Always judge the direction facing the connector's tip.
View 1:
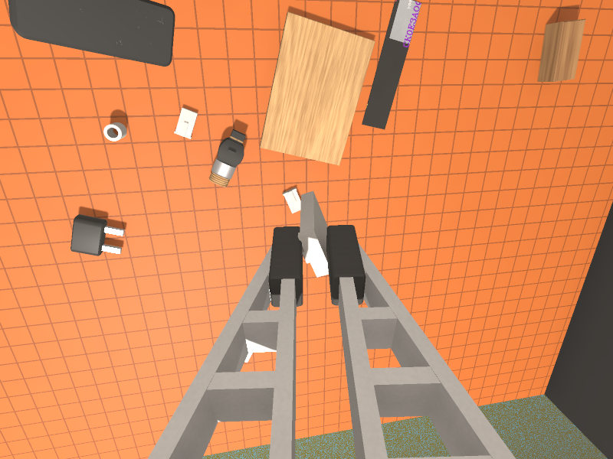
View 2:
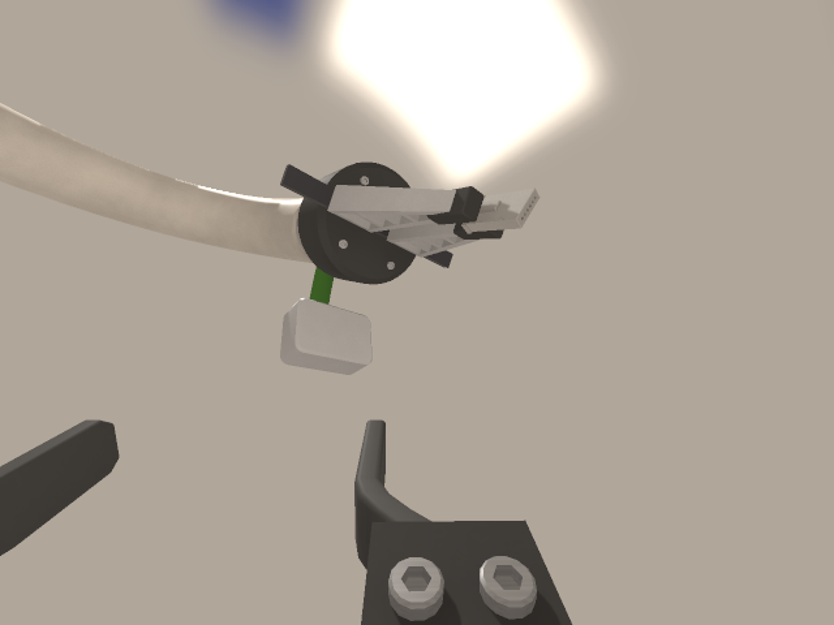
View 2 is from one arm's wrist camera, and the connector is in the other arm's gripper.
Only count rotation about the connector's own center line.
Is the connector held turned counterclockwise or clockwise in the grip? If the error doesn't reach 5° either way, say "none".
Clockwise
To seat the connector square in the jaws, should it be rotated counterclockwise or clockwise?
Counterclockwise
